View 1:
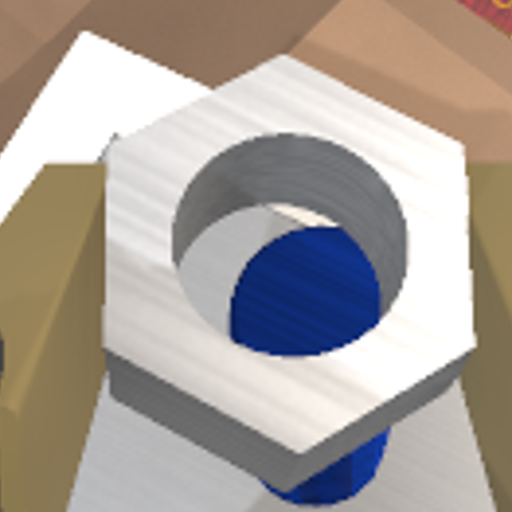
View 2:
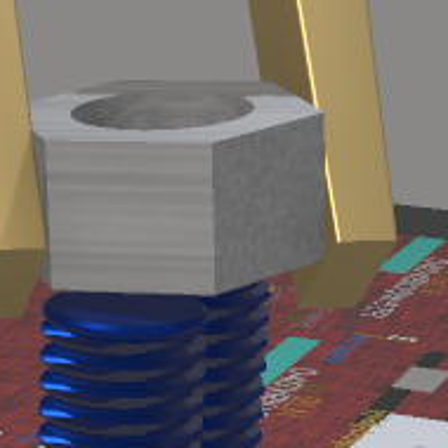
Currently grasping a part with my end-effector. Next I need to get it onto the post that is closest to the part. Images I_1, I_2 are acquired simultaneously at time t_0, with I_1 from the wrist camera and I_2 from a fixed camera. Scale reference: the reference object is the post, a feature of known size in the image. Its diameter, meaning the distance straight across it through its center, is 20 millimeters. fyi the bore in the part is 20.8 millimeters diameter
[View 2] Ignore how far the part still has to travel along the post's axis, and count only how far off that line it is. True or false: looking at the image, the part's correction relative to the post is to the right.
False
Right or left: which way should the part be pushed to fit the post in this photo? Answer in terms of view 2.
It should be pushed to the left.
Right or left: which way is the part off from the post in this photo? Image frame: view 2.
It's off to the right.
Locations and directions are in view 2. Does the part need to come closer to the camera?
Yes.
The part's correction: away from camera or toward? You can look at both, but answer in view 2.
Toward the camera.
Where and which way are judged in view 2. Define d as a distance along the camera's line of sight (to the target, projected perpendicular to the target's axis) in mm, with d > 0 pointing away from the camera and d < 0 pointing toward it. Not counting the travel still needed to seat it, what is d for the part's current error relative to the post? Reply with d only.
2.2
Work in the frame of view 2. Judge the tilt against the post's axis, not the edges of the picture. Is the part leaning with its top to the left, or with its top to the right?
Top to the left
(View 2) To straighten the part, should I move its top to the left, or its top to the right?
Top to the right
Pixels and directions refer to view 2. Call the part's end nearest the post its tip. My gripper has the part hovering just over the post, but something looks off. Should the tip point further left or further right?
Further left.
